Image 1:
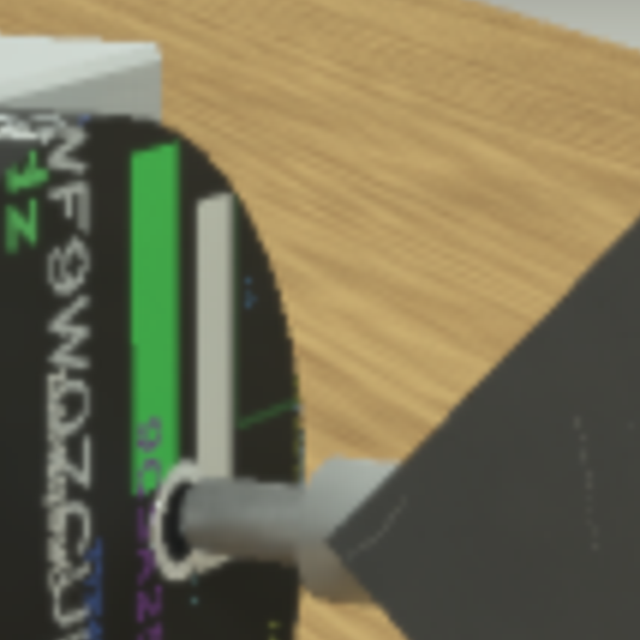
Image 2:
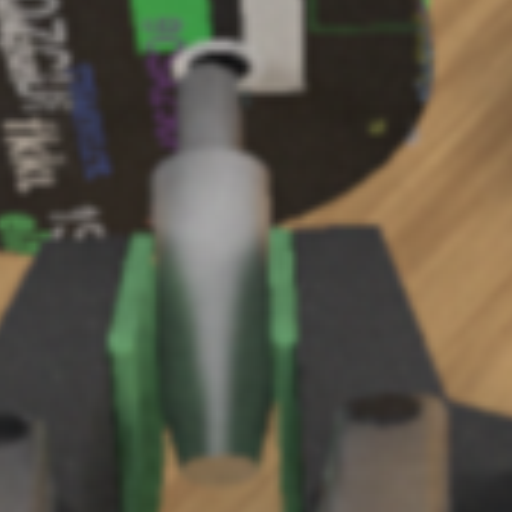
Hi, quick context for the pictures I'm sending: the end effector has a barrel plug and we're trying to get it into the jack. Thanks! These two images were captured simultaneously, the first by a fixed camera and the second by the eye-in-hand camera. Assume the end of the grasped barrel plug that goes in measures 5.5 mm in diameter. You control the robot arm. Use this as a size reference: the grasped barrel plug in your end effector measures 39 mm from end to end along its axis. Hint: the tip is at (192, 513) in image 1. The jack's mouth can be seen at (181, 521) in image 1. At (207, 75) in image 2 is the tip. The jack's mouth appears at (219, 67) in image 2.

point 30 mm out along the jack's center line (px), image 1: (561, 564)
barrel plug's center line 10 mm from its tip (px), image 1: (316, 527)
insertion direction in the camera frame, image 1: [-0.86, -0.16, 0.48]
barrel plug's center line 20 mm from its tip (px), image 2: (213, 267)
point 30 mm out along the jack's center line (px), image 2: (229, 358)
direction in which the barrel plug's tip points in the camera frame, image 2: [-0.07, -0.87, 0.48]
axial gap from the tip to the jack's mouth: 1.5 mm
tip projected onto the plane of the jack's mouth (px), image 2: (207, 62)
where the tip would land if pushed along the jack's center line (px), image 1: (174, 511)

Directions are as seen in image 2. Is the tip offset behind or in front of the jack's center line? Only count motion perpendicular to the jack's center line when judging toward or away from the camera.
in front

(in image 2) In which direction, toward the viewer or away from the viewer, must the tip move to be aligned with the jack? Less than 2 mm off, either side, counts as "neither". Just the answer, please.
neither

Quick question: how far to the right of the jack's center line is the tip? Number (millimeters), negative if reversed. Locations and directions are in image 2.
-1.1

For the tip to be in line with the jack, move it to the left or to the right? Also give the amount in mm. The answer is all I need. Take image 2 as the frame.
1.1 mm right

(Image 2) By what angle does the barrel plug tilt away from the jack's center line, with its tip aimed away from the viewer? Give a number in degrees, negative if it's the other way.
0.0

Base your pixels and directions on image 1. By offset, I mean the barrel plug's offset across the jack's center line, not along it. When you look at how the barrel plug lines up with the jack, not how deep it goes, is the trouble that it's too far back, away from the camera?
No

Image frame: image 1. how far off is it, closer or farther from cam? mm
closer, 1.3 mm
